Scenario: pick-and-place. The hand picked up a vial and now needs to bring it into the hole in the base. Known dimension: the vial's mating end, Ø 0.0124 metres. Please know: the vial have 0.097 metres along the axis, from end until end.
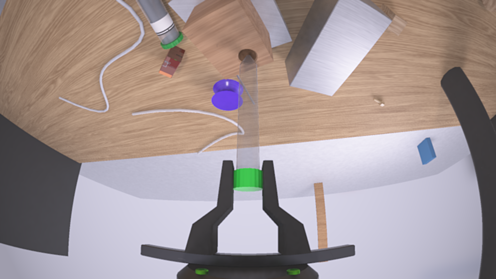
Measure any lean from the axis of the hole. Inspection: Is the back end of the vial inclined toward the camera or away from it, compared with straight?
The back end is inclined 4° away from the camera.
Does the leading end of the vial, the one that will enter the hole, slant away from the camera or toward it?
toward
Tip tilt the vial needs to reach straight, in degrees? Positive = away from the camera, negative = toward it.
+4°
